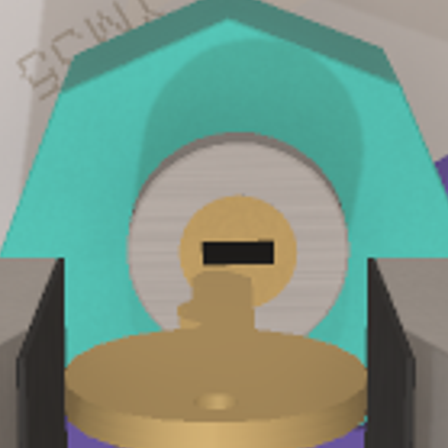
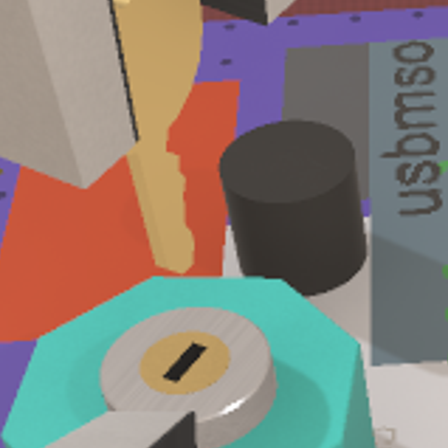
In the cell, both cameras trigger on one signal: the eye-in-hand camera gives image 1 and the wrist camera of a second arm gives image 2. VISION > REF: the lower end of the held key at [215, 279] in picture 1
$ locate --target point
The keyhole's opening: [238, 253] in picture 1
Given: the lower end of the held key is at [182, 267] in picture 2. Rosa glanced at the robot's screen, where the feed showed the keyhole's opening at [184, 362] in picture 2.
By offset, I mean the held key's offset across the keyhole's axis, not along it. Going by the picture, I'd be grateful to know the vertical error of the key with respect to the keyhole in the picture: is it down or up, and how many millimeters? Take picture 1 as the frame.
Up, 1.6 mm

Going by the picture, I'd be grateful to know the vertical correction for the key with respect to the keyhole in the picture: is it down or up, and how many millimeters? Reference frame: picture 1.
Down, 1.6 mm

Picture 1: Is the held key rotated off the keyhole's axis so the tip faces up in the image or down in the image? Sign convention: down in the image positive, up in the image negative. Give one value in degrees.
0

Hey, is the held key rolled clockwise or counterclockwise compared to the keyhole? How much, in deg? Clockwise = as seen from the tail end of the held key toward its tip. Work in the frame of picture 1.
clockwise, 1°
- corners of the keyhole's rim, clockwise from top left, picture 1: [201, 242], [274, 240], [274, 263], [202, 265]
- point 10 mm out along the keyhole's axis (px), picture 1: [239, 276]
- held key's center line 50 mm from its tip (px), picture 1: [216, 440]
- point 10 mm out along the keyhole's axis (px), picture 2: [171, 313]
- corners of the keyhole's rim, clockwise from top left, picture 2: [192, 342], [208, 347], [177, 382], [161, 377]
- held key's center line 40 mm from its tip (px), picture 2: [120, 22]
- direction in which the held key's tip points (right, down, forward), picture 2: [0.03, 0.68, 0.73]
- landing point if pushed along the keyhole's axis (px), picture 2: [203, 354]
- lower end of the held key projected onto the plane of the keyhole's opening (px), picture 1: [215, 239]

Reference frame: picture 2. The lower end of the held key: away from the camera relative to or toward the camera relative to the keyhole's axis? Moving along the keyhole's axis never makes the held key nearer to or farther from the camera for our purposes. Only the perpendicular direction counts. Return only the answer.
away

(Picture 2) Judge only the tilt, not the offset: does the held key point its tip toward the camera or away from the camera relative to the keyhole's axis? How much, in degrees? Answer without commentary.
0°

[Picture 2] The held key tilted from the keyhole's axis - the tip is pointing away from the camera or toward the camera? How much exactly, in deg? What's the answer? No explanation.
0°
